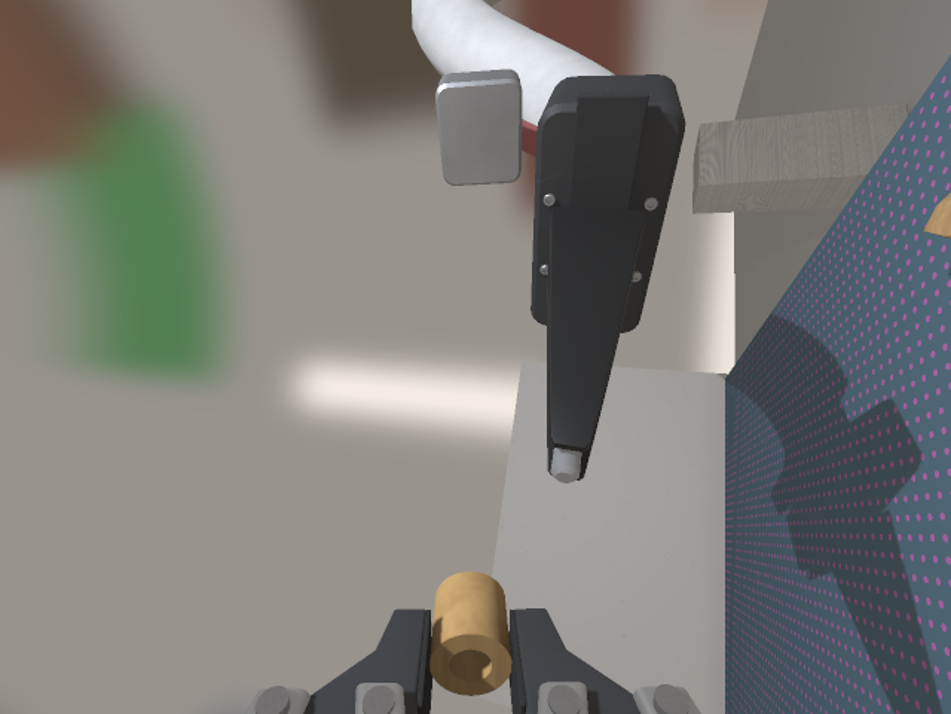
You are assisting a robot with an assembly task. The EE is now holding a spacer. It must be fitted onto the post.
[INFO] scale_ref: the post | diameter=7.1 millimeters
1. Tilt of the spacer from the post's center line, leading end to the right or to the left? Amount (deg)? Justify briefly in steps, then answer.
Leading end at x=470, y=598
10 mm back along its center line: x=470, y=641
If it were straight, that would be at x=457, y=652
The difference has a component of 12.1 px to the right
At about 5.33 px/mm, that's 12.1 / 5.33 = 2.3 mm
Its tail end leans asin(2.3 / 10) = 13° that way, so its leading end points to the left
Final answer: 13° left

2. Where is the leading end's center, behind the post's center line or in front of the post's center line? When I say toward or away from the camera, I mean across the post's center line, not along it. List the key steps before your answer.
Leading end at x=470, y=598, post at x=564, y=477
Gap along the axis ≈ 33.0 mm
Pushed straight on, it lands at x=501, y=466
Its miss has a component of 2.9 px away from the viewer
Scale that way ≈ 2.23 px/mm
Offset = 2.9 / 2.23 = 1.3 mm
Final answer: Behind

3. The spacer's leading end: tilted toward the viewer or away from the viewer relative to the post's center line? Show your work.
If it were straight, the spacer would be seen about 71° from end-on
It's seen about 45° from end-on
Its tail end leans 71 - 45 = 26° toward the viewer, so its leading end points away from the viewer
Final answer: Away

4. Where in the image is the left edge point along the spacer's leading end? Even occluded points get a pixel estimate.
x=435, y=595

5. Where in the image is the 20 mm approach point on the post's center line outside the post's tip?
x=555, y=555

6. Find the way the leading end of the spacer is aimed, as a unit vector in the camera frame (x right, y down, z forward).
[0.00, -0.30, 0.95]

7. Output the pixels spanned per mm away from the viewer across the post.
2.3
